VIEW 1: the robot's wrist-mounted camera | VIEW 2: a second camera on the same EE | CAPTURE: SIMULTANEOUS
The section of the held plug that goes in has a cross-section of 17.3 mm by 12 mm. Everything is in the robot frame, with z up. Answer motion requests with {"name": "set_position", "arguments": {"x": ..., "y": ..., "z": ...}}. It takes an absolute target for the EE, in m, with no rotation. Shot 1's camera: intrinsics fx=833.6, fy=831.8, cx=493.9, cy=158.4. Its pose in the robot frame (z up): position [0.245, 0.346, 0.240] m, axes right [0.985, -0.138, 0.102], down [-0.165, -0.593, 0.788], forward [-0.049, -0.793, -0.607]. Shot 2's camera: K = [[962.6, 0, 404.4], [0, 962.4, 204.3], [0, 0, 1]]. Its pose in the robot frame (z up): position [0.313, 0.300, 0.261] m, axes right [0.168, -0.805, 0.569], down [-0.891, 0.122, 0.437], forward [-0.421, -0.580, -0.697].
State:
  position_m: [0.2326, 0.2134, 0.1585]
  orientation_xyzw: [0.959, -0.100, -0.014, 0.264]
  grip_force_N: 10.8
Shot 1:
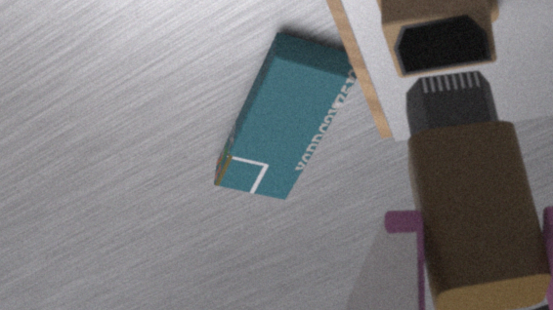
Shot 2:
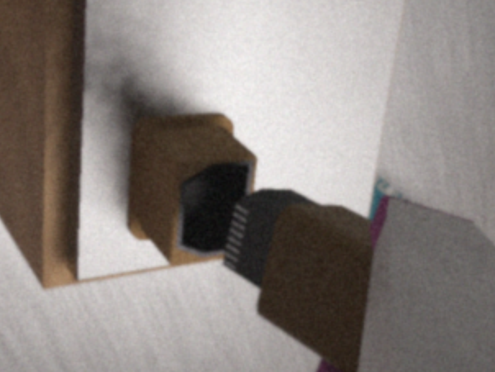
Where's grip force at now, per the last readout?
10.8 N
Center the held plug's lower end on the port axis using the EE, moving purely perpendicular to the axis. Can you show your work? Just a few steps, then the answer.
Now at [0.2326, 0.2134, 0.1585]
Move by [-0.0001, 0.0033, 0.0000]
x: 0.2326 - 0.0001 = 0.2325
y: 0.2134 + 0.0033 = 0.2167
z: 0.1585 + 0.0000 = 0.1585
Answer: {"name": "set_position", "arguments": {"x": 0.2325, "y": 0.2167, "z": 0.1585}}
